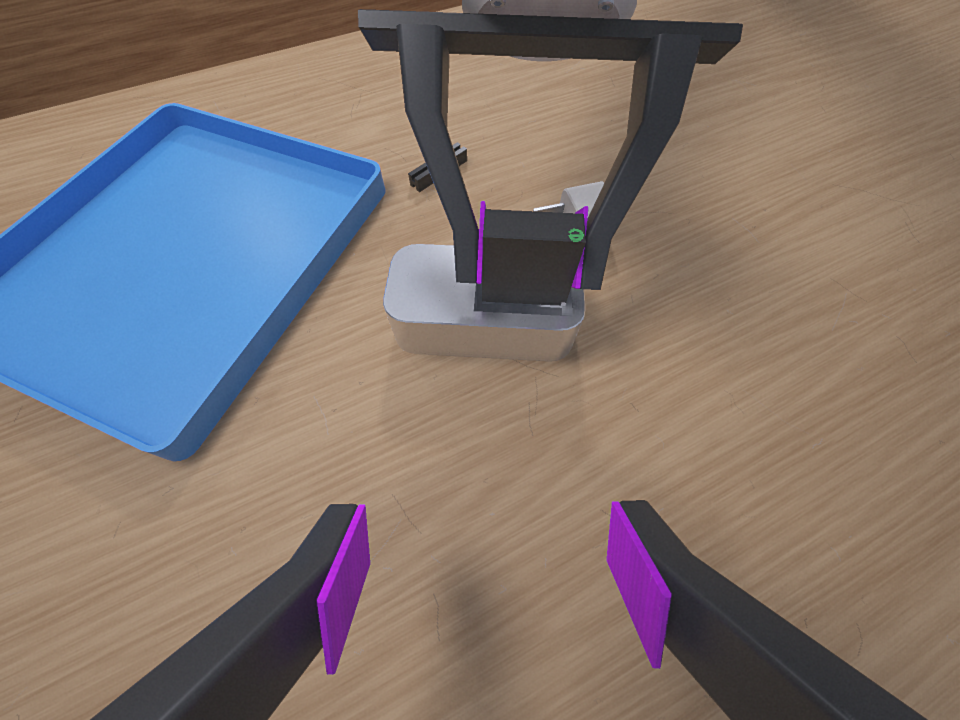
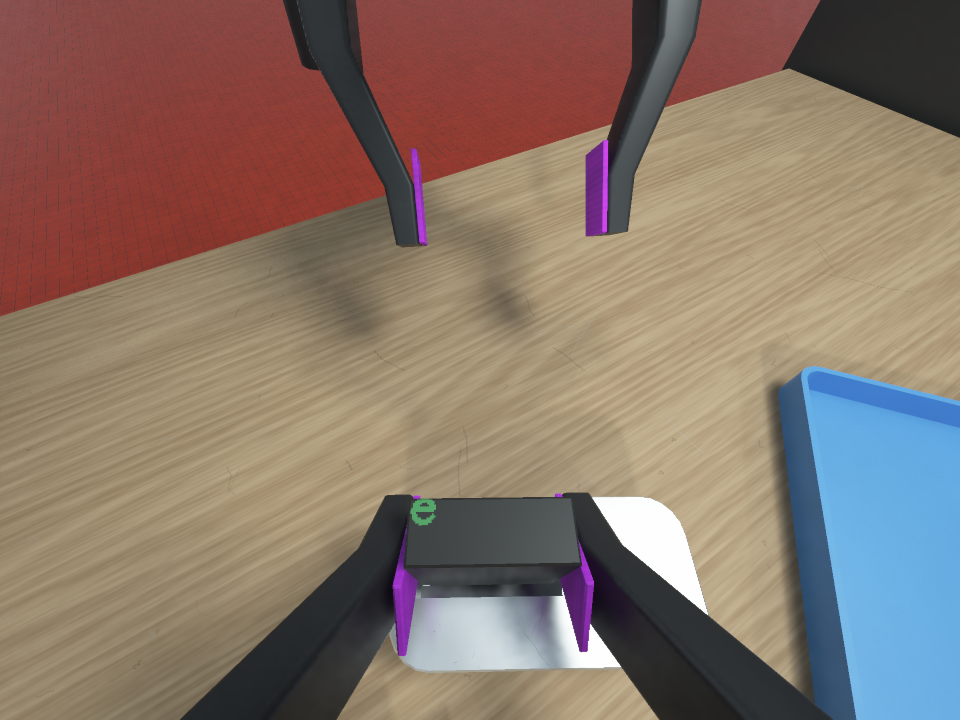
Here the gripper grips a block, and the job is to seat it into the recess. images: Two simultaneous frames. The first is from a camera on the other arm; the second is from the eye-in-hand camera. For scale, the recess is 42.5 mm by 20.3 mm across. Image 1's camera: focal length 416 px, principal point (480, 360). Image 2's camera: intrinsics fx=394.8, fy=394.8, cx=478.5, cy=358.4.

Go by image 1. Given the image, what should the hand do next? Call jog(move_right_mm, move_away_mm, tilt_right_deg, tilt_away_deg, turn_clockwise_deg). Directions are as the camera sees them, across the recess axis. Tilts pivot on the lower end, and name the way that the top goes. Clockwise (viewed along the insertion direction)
jog(0.1, -0.5, 0, 0, 0)
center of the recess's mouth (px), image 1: (523, 294)
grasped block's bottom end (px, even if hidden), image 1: (523, 291)
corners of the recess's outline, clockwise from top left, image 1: (476, 273), (570, 278), (572, 316), (473, 311)
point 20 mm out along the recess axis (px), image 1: (527, 264)
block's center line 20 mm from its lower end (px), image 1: (528, 261)
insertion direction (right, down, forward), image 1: [0.00, 0.46, 0.89]
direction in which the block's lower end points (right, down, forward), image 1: [0.00, 0.46, 0.89]
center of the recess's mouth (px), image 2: (486, 557)
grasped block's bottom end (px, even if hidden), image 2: (486, 558)
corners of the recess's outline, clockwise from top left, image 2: (416, 521), (554, 519), (562, 595), (411, 598)
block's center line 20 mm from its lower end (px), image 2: (489, 546)
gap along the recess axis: 1.4 mm
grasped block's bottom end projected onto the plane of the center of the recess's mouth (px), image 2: (486, 558)
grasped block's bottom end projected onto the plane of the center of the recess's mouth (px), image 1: (523, 293)
